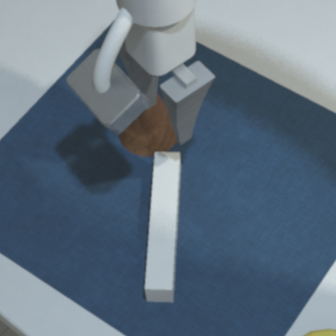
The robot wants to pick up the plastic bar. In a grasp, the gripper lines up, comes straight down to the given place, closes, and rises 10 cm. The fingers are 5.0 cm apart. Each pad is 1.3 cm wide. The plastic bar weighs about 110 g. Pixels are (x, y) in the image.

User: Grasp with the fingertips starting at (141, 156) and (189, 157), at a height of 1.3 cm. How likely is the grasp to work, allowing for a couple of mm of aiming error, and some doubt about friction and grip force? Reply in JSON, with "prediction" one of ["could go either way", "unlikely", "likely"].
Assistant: {"prediction": "could go either way"}
